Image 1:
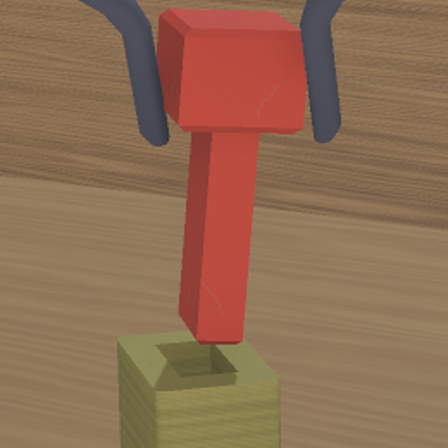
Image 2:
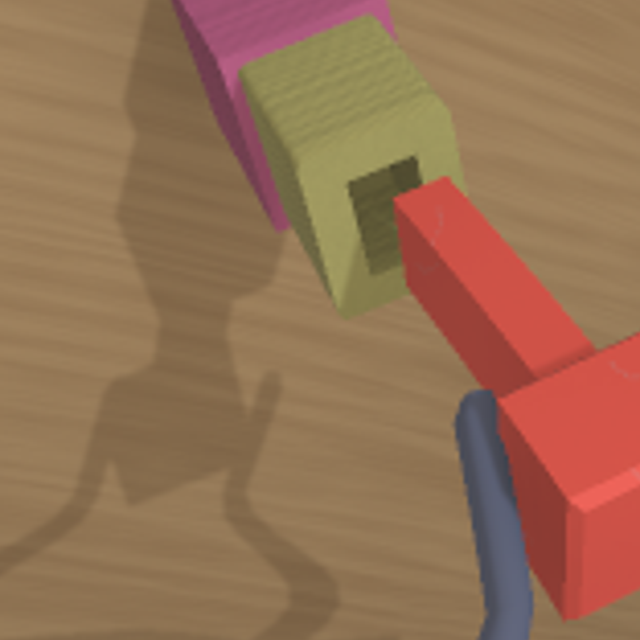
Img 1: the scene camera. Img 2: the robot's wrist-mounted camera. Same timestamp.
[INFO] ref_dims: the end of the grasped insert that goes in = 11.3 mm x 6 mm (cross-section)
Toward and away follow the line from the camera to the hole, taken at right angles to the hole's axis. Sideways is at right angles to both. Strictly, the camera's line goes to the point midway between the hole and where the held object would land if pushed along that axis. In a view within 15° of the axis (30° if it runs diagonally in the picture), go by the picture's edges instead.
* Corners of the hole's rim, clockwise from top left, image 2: [346, 182], [415, 154], [437, 250], [371, 277]
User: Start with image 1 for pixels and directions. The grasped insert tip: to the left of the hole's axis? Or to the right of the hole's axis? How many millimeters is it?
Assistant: 1.8 mm right
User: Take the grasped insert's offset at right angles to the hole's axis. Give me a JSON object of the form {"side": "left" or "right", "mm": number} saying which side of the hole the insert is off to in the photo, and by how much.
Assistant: {"side": "right", "mm": 1.8}
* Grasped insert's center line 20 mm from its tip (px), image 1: [220, 185]
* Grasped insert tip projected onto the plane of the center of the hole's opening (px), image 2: [410, 208]
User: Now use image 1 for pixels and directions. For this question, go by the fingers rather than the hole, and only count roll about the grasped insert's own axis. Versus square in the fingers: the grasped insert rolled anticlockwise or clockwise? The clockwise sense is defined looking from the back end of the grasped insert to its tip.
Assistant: Anticlockwise
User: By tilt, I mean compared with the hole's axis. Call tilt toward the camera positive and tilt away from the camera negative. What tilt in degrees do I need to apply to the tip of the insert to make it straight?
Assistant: -2°
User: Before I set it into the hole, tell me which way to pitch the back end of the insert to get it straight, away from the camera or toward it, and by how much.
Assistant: Toward the camera by 2°
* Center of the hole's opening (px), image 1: [195, 358]
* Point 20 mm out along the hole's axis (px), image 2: [472, 350]
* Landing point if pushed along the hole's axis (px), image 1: [209, 355]
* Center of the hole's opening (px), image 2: [393, 217]
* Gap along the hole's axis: 3.3 mm
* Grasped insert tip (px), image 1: [209, 332]
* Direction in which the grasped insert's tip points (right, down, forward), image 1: [-0.03, 0.98, 0.21]
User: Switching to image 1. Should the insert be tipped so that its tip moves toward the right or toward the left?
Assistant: Its tip should move toward the right.
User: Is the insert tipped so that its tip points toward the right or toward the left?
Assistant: Its tip points toward the left.
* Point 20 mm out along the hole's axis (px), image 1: [192, 212]
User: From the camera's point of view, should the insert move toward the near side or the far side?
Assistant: Toward the near side.
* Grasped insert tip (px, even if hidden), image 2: [422, 227]
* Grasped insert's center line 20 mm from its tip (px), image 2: [525, 355]
